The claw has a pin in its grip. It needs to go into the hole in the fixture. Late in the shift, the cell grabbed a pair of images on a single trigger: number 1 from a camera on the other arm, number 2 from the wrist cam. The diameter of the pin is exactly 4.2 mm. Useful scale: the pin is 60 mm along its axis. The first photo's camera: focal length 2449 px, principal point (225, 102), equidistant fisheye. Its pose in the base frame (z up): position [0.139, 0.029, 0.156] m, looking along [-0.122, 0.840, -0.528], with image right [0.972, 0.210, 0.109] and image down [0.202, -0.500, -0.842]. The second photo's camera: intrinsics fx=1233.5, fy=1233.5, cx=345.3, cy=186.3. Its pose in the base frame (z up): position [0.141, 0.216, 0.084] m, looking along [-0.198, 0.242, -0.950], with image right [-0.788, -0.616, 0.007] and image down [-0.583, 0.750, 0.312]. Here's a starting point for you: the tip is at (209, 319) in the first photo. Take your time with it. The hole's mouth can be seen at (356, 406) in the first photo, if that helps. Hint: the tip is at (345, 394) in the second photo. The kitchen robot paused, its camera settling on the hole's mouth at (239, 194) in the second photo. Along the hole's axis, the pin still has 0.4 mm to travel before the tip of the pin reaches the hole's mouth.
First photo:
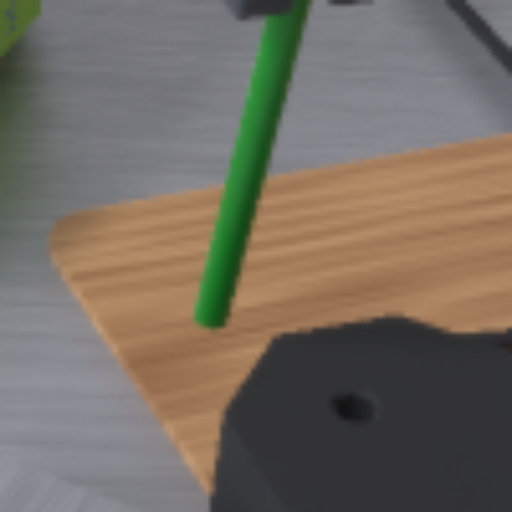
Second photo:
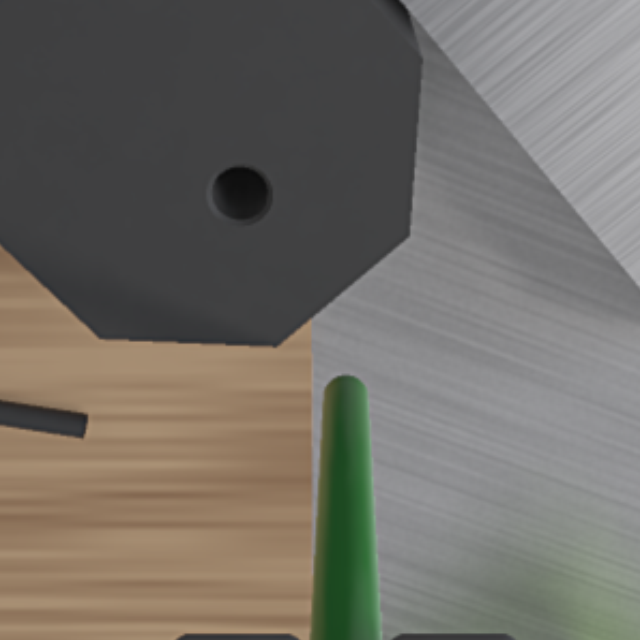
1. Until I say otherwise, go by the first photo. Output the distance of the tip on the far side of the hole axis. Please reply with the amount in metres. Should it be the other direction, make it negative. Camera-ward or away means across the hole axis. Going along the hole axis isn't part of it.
0.0115

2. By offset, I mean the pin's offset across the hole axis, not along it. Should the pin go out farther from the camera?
No

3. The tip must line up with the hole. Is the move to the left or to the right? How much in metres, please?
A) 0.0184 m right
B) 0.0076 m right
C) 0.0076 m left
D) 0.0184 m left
A

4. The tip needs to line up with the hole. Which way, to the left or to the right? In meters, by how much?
right, 0.0184 m

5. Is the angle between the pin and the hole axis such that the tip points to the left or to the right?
left

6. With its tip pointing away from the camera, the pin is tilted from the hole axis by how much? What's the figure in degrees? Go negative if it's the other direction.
7

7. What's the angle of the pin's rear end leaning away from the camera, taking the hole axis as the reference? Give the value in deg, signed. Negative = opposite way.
-7
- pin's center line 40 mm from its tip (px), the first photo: (275, 62)
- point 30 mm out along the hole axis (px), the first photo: (394, 191)
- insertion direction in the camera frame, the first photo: [-0.11, 0.84, 0.53]
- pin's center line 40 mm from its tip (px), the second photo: (345, 608)
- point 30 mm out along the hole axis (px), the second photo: (205, 340)
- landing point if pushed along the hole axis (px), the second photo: (345, 392)
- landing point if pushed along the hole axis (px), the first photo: (209, 322)
